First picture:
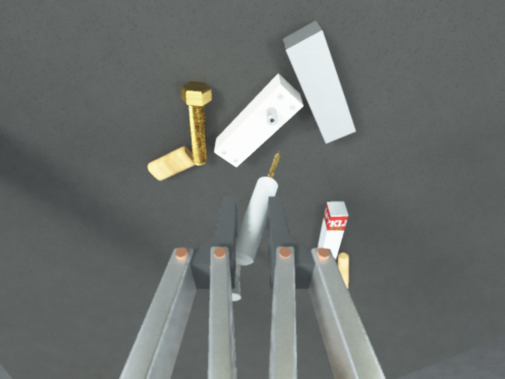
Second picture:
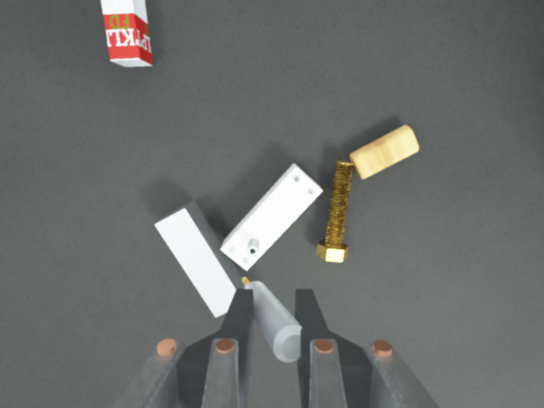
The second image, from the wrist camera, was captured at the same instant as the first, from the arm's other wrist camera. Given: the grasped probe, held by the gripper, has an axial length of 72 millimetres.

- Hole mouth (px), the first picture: (272, 121)
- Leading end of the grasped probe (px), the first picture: (279, 151)
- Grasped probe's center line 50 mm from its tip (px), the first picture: (254, 221)
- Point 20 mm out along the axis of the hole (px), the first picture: (273, 137)
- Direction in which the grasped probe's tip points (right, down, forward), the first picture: [0.30, -0.78, 0.55]
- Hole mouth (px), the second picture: (252, 251)
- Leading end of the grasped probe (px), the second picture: (242, 277)
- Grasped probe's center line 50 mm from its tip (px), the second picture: (271, 316)
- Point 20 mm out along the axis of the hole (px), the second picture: (249, 265)
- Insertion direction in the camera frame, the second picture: [0.01, -0.24, 0.97]
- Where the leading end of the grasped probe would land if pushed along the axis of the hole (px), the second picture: (248, 251)
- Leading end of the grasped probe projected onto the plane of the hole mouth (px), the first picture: (275, 121)
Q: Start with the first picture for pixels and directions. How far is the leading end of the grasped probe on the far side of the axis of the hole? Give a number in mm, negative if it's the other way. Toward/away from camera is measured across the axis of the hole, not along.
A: 0.6
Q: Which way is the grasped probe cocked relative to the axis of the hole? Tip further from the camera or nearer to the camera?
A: Nearer
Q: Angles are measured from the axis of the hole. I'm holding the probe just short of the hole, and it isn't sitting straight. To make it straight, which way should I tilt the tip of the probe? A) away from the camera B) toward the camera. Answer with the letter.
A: A
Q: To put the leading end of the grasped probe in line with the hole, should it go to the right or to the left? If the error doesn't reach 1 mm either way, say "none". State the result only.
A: Left
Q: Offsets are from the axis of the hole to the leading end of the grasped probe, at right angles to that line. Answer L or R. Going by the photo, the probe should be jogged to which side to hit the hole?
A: L
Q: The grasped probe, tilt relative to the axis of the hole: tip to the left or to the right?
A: Right
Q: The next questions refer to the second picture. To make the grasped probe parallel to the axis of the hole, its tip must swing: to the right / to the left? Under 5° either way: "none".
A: Right
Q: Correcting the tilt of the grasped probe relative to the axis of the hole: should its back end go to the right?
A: No
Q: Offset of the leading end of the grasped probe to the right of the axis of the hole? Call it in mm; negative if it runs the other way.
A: -2.5
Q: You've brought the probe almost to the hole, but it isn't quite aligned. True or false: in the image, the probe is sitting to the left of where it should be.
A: True
